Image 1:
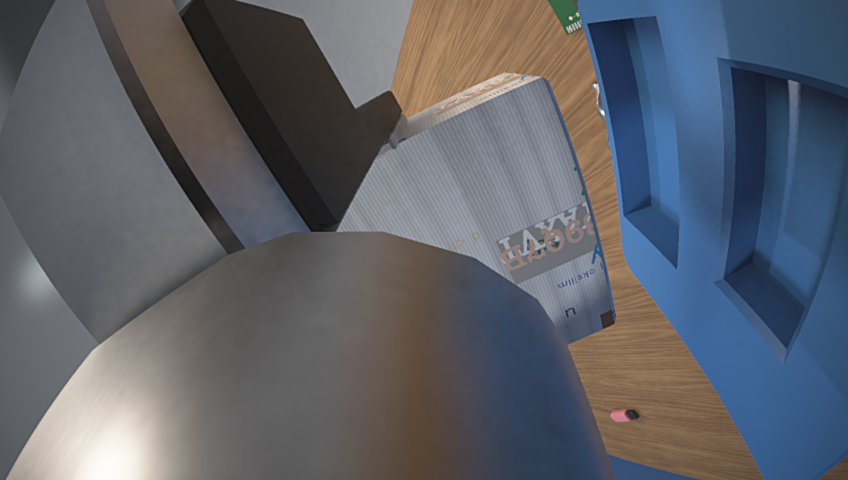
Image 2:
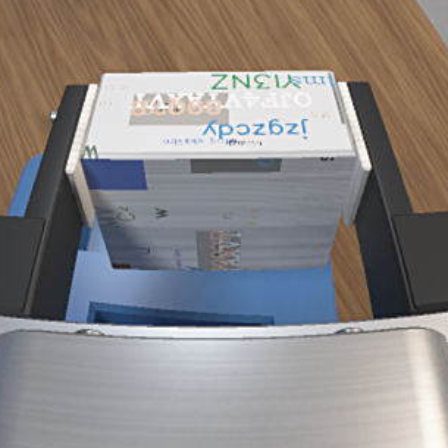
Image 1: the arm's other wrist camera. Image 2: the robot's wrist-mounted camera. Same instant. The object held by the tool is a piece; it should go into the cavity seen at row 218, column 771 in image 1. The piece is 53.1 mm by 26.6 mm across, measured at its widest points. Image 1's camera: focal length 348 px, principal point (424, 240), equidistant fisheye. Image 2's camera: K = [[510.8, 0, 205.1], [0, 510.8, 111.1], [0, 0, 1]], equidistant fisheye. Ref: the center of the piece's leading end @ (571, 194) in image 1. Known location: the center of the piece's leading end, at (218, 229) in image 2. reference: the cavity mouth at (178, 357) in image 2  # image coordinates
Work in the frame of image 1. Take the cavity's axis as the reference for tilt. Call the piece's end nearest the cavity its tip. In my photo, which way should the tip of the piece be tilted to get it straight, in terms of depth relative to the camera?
Away from the camera

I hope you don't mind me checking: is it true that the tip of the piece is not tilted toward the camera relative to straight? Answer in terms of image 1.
No

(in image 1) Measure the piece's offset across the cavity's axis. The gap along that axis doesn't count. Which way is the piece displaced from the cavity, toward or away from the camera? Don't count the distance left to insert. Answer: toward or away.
away

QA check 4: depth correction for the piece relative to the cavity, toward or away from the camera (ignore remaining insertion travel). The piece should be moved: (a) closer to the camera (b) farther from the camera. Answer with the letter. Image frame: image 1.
a

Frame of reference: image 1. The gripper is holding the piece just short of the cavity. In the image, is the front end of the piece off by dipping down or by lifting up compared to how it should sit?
up

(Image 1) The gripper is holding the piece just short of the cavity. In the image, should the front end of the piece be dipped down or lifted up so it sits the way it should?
down

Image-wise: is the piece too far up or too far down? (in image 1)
Too far up

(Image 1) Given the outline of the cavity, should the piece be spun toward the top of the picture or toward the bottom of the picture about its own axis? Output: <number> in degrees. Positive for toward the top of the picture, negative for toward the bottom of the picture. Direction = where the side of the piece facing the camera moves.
-1
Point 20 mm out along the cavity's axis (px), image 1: (705, 251)
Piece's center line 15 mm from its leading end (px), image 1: (506, 223)
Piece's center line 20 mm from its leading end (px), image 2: (218, 179)
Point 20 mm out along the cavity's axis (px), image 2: (181, 332)
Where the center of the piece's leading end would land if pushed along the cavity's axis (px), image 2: (206, 295)
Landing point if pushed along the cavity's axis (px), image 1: (706, 148)

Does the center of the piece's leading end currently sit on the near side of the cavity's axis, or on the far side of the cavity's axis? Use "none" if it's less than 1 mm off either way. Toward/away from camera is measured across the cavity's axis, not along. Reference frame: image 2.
Far side
